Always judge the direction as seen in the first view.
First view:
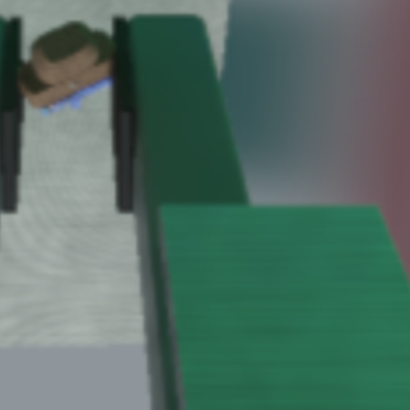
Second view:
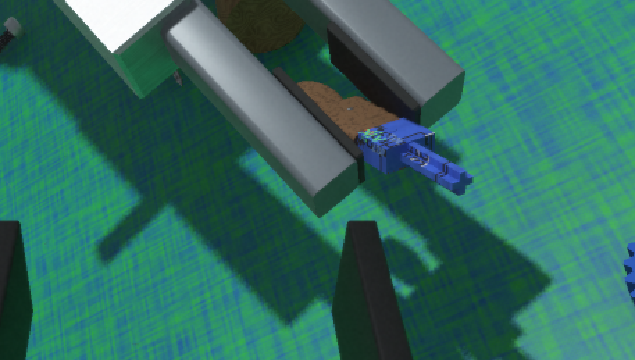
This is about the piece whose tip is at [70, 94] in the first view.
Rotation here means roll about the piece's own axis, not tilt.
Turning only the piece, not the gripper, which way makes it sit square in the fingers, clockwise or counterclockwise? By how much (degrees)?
clockwise, 25°

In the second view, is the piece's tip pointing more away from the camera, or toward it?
toward

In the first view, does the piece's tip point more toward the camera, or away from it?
away
